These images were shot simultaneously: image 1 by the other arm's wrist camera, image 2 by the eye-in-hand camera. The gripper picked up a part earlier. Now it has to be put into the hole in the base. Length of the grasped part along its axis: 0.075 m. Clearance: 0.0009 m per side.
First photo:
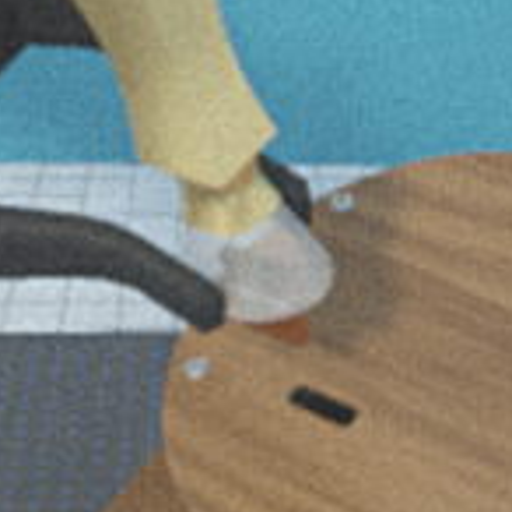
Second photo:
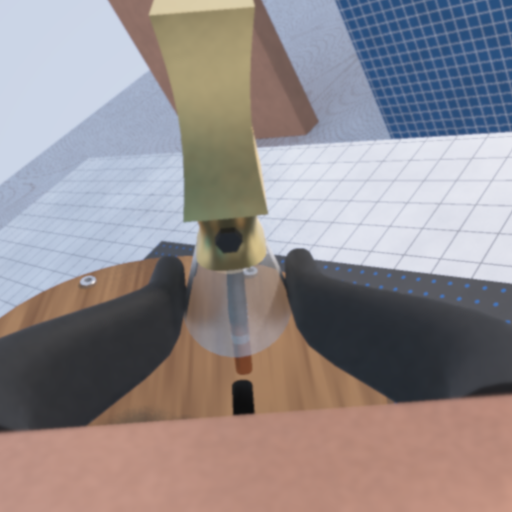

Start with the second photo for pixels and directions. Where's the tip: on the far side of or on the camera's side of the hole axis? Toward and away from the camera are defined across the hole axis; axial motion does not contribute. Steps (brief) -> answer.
The second photo: tip at (243, 350), hole at (243, 404)
The first photo: tip at (279, 331), hole at (322, 406)
Let g be the gap along the axis, d the offset away from the second photo's camera, and s the offset to the right in the second photo
s ≈ 0.6 mm
In the second photo it looks 11.5 mm out along the axis: 0.69 g + 0.72 d = 11.5
In the first photo it looks 15.9 mm out along the axis: 0.68 g - 0.6 d - 0.43 s = 15.9
Solving: g = 20.5 mm, d = -3.7 mm
So: Camera's side
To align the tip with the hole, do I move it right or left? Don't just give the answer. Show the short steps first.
Tip at (243, 350), hole at (243, 404)
Gap along the axis ≈ 20.5 mm
Pushed straight in, it lands at (246, 415)
Its miss has a component of 2.6 px right
Scale that way ≈ 4.12 px/mm
Offset = 2.6 / 4.12 = 0.6 mm
So: Left
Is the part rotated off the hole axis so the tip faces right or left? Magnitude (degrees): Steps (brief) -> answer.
Tip at (243, 350)
50 mm back along its center line: (219, 144)
If it were straight, that would be at (231, 137)
The difference has a component of 12.1 px left
At about 5.67 px/mm, that's 12.1 / 5.67 = 2.1 mm
Its tail end leans asin(2.1 / 50) = 2° that way, so its tip points right
So: 2 degrees right
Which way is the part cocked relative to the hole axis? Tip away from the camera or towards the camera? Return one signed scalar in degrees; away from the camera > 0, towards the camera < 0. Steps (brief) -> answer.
If it were straight, the part would be seen about 49° from end-on
It's seen about 45° from end-on
Its tail end leans 49 - 45 = 4° towards the camera, so its tip points away from the camera
So: 4
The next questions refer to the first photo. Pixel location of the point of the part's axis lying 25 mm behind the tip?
(237, 225)
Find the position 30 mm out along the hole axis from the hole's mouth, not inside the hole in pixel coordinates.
(281, 299)
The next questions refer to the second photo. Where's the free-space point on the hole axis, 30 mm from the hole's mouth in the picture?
(237, 306)
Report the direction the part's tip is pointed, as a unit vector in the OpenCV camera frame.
[0.06, 0.82, 0.57]
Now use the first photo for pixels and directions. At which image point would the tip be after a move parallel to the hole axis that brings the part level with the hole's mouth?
(307, 401)
